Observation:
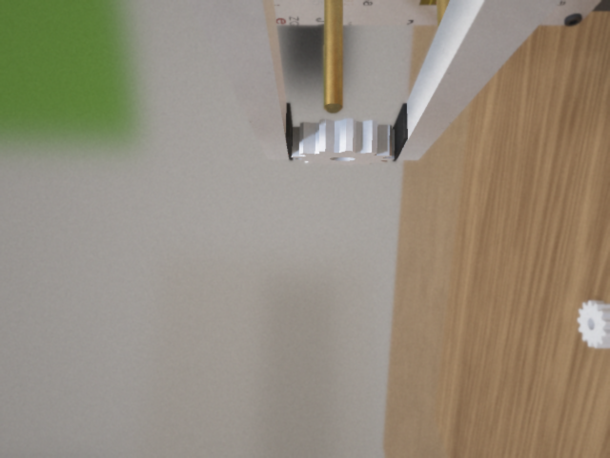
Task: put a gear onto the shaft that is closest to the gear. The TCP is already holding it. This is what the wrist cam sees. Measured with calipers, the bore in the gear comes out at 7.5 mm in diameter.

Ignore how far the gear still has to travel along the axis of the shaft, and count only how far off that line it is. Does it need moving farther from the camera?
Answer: No.
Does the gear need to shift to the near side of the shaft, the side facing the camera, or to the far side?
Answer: near
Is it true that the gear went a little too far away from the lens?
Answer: Yes
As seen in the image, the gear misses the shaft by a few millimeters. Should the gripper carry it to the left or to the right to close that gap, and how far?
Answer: To the left, 2.9 mm
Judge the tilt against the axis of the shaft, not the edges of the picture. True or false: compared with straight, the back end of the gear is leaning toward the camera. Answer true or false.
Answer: false
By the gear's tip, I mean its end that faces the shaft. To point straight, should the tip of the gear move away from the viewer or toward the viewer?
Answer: away
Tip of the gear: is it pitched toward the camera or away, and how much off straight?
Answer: Toward, 10.4°
